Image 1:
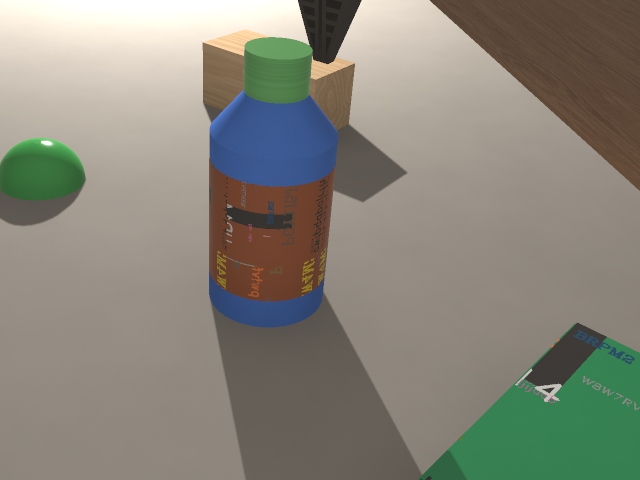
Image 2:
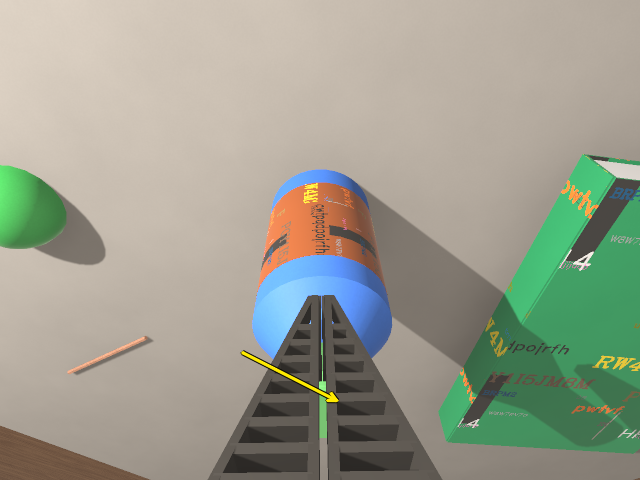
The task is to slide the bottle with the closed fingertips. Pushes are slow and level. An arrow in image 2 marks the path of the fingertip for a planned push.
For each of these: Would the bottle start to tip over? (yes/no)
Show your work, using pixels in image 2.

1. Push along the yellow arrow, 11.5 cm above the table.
Center of mass: (321, 271)
Path: (242, 352) to (336, 400)
The push is 11.5 cm up, and the edge of the base is 2.8 cm past the center of mass.
Tipping takes table friction over about 0.2, and most tables have more.
Answer: yes
